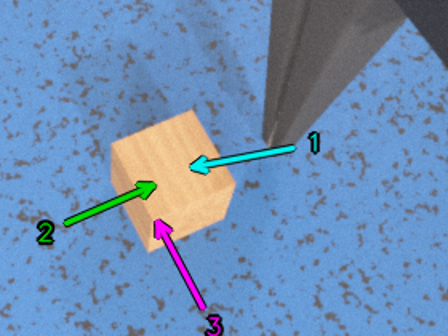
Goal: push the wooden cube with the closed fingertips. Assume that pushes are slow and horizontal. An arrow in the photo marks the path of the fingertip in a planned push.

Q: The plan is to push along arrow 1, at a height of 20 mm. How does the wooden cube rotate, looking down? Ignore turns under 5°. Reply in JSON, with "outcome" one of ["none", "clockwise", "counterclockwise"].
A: {"outcome": "none"}
